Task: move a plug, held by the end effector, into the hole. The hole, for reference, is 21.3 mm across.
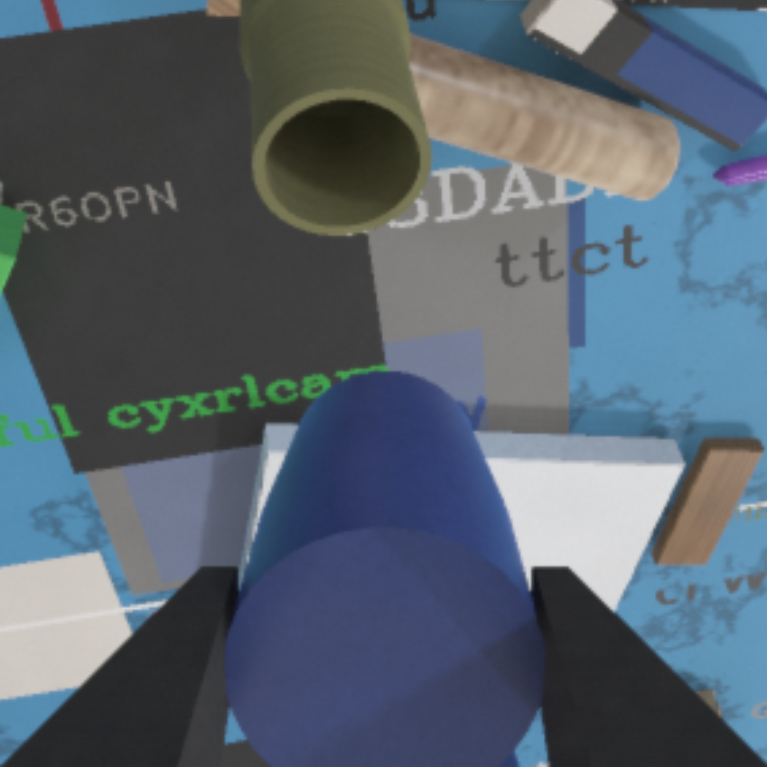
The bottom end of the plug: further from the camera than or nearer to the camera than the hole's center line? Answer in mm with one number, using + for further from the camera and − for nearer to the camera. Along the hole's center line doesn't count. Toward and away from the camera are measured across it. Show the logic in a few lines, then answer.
Leading end at [384, 455], hole at [343, 165]
Gap along the axis ≈ 52.3 mm
Pushed straight in, it lands at [340, 143]
Its miss has a component of 22.2 px nearer to the camera
Scale that way ≈ 6.05 px/mm
Offset = 22.2 / 6.05 = 3.7 mm
So: -3.7
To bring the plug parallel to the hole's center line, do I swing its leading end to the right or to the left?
left
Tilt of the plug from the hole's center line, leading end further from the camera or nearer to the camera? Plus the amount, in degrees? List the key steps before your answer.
If it were straight, the plug would be seen about 51° from end-on
It's seen about 30° from end-on
Its tail end leans 51 - 30 = 21° nearer to the camera, so its leading end points further from the camera
So: 21 degrees further
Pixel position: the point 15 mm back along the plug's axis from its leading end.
[384, 551]
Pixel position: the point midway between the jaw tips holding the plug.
[384, 596]
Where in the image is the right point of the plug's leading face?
[475, 444]
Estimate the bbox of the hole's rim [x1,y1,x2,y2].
[264, 99, 420, 226]
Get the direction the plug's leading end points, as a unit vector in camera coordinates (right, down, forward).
[0.00, -0.22, 0.98]
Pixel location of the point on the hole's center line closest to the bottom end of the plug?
[387, 480]
